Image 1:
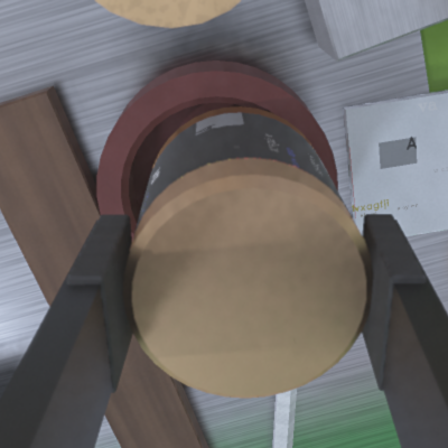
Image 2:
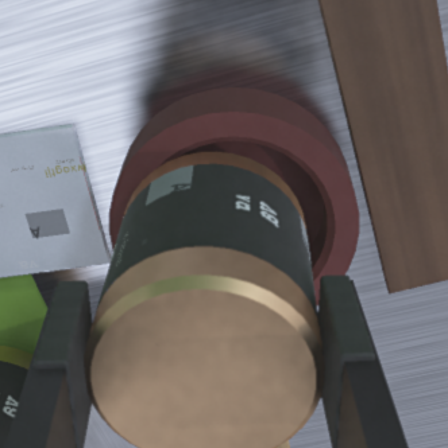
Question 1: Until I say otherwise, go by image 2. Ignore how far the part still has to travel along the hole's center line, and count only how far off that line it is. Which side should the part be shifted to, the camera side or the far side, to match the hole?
The camera side, 0.8 mm.

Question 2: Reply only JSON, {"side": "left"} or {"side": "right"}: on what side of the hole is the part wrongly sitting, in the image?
{"side": "left"}

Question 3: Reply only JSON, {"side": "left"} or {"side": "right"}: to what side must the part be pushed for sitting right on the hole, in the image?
{"side": "right"}
